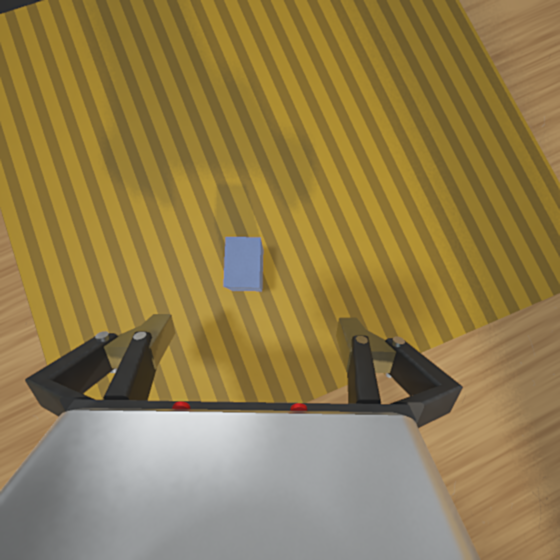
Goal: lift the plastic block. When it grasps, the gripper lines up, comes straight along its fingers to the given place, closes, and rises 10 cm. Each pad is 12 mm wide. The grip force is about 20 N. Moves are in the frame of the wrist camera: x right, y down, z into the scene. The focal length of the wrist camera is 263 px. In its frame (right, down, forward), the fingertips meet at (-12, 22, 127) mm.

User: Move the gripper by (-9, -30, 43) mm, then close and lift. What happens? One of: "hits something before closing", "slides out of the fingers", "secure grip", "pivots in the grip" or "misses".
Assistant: secure grip

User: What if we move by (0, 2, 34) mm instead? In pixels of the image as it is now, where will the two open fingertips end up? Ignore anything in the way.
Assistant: (196, 318) and (325, 320)

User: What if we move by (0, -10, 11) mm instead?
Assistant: (181, 302) and (332, 305)

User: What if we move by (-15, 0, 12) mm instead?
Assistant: (155, 320) and (304, 323)

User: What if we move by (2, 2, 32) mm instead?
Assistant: (198, 318) and (328, 321)
